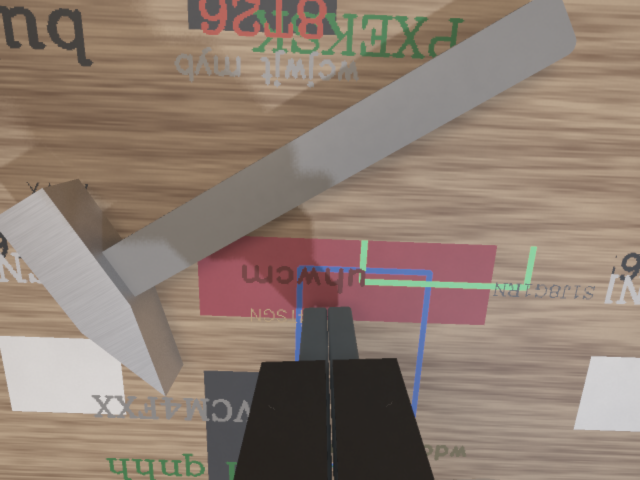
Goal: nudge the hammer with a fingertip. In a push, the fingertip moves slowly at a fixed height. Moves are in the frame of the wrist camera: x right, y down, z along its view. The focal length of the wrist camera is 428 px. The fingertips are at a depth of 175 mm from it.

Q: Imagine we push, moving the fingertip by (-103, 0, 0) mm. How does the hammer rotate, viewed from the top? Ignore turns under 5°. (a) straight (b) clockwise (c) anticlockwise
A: b

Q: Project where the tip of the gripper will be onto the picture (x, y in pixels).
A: (76, 318)

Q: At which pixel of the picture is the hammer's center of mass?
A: (122, 263)

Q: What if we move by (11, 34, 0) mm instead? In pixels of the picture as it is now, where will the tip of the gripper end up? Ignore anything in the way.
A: (355, 401)
